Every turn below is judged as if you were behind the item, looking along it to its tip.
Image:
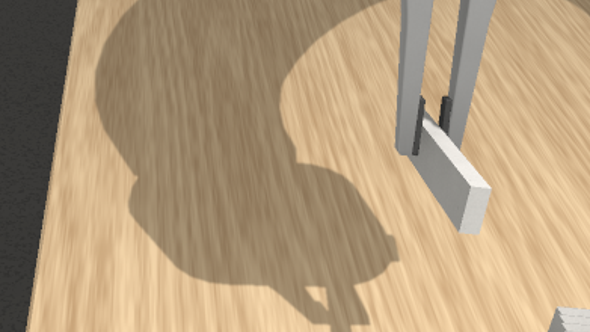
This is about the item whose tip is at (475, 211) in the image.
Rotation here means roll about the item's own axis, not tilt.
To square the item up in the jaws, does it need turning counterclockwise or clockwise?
clockwise
